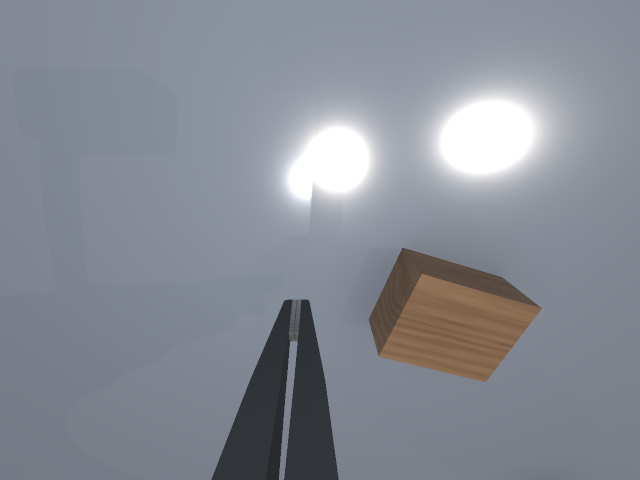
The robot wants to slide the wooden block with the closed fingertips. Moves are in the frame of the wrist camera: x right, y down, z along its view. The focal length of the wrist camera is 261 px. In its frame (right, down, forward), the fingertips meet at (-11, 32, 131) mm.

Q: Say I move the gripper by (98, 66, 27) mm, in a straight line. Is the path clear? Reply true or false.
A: false

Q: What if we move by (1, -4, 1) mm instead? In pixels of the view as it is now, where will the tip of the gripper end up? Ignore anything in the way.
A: (299, 295)
